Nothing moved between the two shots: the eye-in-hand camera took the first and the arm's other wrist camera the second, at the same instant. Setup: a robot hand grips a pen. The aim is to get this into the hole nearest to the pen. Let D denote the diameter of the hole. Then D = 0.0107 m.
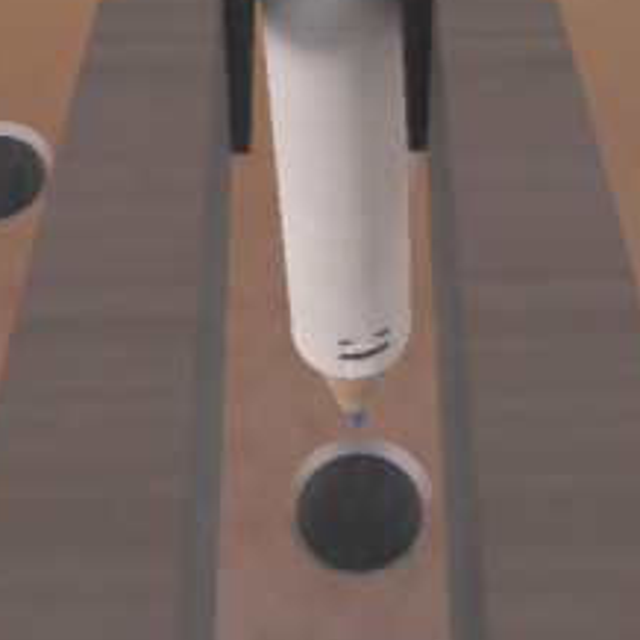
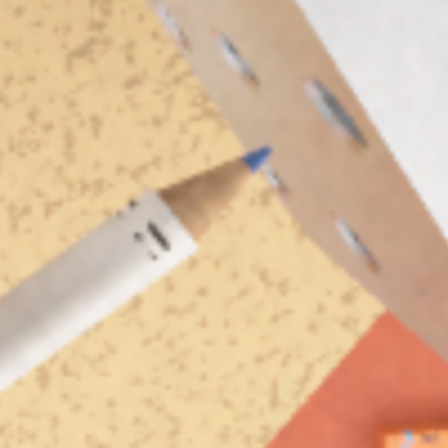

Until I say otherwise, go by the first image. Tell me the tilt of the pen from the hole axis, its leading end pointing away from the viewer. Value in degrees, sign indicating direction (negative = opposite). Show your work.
If it were straight, the pen would be seen about 32° from end-on
It's seen about 30° from end-on
Its rear end leans 32 - 30 = 2° toward the viewer, so its leading end points away from the viewer
Final answer: 2

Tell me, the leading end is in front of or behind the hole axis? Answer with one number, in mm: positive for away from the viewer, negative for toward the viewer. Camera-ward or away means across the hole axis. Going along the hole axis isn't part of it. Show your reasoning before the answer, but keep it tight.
The first image: leading end at [357, 420], hole at [359, 505]
The second image: leading end at [270, 148], hole at [336, 116]
Let g be the gap along the axis, d the offset away from the first image's camera, and s the offset to the right in the first image
s ≈ -0.3 mm
In the first image it looks 6.5 mm out along the axis: 0.5 g + 0.86 d = 6.5
In the second image it looks 8.2 mm out along the axis: 0.98 g + 0.18 d - 0.09 s = 8.2
Solving: g = 7.8 mm, d = 3.0 mm
Final answer: 3.0

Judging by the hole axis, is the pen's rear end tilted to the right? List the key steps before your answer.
Leading end at [357, 420]
30 mm back along its center line: [344, 204]
If it were straight, that would be at [358, 187]
The difference has a component of 14.4 px to the left
At about 13.64 px/mm, that's 14.4 / 13.64 = 1.1 mm
Its rear end leans asin(1.1 / 30) = 2° that way, so its leading end points to the right
Final answer: no
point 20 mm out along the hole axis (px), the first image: [360, 365]
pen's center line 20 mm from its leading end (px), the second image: [135, 245]
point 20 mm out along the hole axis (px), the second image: [190, 210]
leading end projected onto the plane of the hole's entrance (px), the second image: [326, 112]
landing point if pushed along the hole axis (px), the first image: [356, 472]

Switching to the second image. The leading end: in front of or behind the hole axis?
behind

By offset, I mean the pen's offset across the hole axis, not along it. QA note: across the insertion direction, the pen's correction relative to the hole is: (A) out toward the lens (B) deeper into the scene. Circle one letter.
A

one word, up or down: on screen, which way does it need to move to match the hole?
down

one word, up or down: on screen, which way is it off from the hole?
up
